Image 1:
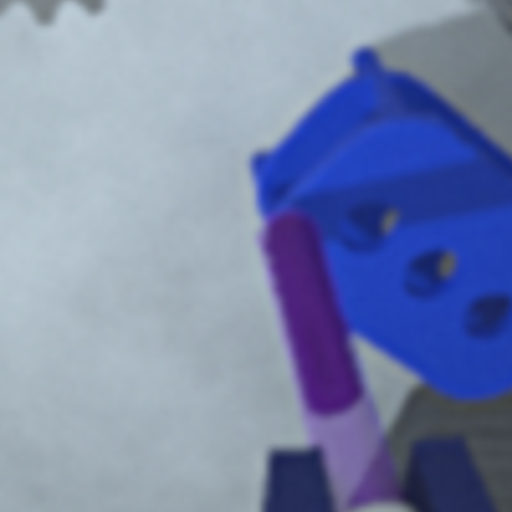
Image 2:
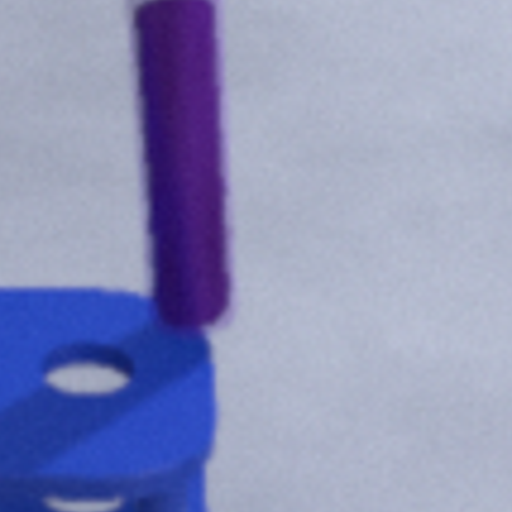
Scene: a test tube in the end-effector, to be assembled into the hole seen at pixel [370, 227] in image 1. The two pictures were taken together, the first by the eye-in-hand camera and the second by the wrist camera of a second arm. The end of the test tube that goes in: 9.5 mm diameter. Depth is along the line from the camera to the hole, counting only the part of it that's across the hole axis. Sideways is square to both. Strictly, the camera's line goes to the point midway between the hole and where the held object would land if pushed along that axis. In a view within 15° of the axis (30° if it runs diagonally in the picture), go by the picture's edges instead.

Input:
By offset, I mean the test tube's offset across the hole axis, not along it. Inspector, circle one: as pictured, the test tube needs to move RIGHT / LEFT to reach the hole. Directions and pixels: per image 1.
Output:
Right
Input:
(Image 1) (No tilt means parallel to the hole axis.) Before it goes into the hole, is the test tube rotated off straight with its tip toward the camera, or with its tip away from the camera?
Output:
It's rotated with its tip toward the camera.
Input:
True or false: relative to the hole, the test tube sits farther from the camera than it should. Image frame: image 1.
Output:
False
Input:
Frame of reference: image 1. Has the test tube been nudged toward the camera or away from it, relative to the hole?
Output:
Toward it
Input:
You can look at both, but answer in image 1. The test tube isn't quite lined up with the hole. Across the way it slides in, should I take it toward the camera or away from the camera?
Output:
away
